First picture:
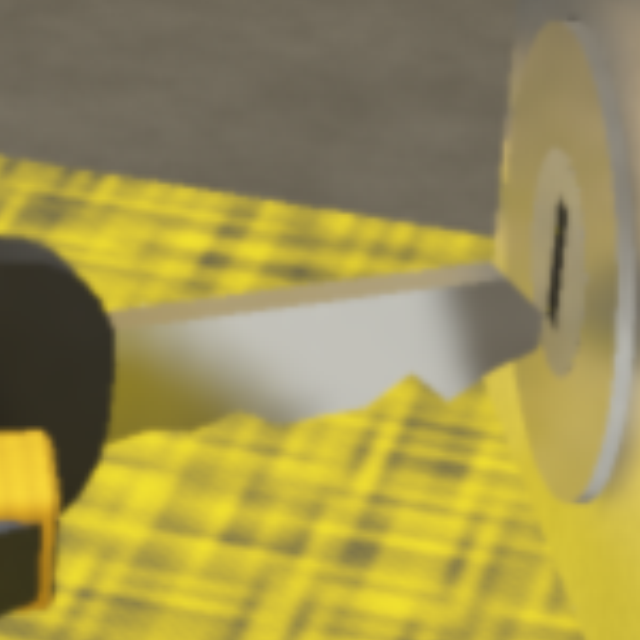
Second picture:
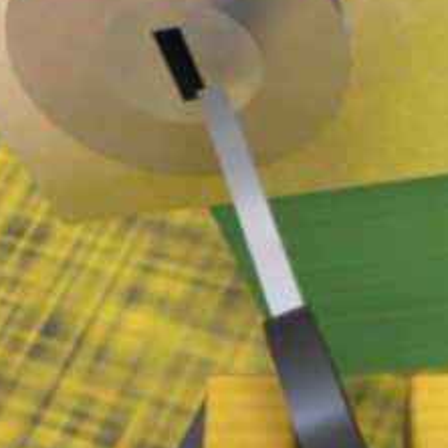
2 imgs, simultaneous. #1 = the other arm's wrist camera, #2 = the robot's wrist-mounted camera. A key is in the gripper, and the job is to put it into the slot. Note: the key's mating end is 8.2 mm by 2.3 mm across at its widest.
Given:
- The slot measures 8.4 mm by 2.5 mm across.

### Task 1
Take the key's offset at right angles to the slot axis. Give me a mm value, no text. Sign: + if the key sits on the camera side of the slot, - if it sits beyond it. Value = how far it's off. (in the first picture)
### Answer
1
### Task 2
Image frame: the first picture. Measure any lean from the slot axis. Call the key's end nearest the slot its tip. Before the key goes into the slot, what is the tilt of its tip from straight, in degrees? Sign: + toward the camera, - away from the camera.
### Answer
-17°
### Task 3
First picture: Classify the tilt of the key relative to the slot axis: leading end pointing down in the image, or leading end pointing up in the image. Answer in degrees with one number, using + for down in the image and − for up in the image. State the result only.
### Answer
-5
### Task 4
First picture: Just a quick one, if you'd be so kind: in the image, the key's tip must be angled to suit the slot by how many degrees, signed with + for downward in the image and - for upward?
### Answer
+5°
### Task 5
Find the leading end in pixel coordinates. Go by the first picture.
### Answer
(531, 323)
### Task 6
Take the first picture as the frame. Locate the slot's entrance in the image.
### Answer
(558, 263)
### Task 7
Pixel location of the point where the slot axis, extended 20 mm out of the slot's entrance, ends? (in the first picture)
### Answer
(237, 274)
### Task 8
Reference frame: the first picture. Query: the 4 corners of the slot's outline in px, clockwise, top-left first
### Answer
(559, 193), (568, 212), (556, 332), (547, 312)
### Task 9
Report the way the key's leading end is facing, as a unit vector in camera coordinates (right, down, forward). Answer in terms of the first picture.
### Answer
[0.91, -0.14, 0.39]
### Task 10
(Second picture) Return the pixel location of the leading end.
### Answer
(216, 101)
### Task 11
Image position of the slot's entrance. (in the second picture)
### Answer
(181, 65)
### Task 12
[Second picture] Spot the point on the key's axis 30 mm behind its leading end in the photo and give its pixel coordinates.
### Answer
(307, 357)
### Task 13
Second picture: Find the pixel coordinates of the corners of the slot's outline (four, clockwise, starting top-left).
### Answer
(150, 31), (179, 26), (210, 97), (183, 101)
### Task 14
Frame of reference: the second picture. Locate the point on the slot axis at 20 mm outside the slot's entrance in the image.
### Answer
(166, 254)
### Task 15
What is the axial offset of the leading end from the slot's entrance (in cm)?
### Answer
0.2 cm
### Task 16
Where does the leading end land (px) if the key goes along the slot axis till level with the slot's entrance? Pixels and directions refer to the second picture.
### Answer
(217, 84)
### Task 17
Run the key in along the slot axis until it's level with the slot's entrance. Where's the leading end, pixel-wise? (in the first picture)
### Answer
(562, 322)
